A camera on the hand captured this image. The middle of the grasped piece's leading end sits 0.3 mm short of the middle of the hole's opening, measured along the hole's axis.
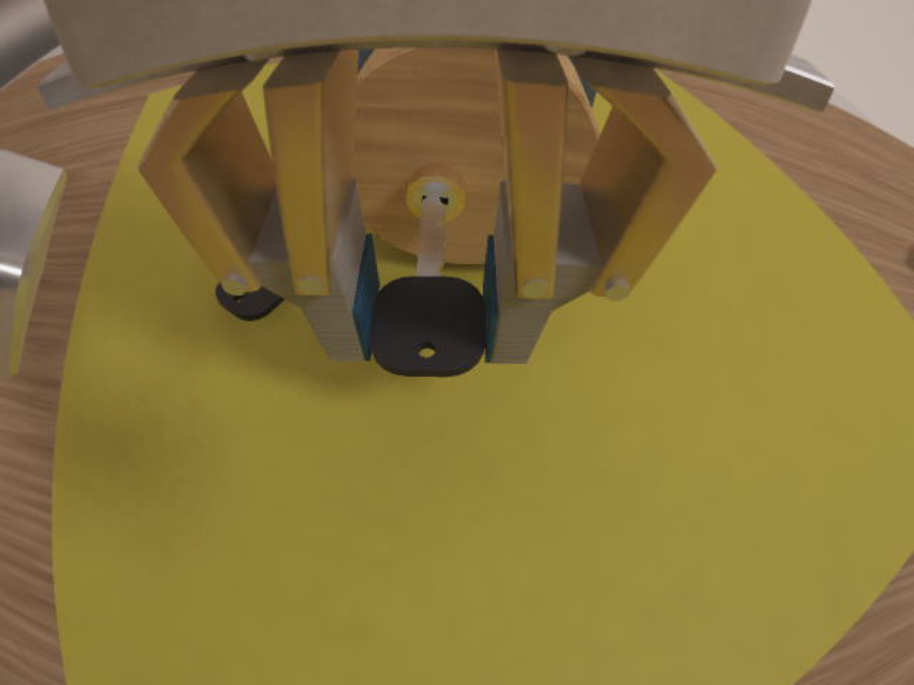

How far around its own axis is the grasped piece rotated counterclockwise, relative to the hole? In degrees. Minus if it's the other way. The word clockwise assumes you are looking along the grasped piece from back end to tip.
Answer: +3
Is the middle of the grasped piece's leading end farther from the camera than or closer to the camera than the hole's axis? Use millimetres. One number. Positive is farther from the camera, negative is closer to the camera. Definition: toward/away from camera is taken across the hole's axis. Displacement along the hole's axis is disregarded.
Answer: -2
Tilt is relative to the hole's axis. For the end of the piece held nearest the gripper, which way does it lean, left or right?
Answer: right
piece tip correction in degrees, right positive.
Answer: 4
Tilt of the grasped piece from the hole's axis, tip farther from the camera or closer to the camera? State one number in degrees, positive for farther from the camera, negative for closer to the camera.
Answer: -3
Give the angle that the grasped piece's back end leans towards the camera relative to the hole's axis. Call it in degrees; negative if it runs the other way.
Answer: -3
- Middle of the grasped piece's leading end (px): [435, 196]
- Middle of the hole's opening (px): [435, 200]
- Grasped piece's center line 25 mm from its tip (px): [431, 258]
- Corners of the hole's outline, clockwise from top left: [422, 195], [448, 197], [448, 204], [422, 202]
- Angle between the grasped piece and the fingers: 90°
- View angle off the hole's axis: 37°
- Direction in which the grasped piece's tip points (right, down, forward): [0.01, -0.84, 0.54]
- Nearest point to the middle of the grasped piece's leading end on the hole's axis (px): [435, 200]
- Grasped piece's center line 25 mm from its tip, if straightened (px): [426, 254]
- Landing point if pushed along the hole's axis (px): [435, 195]
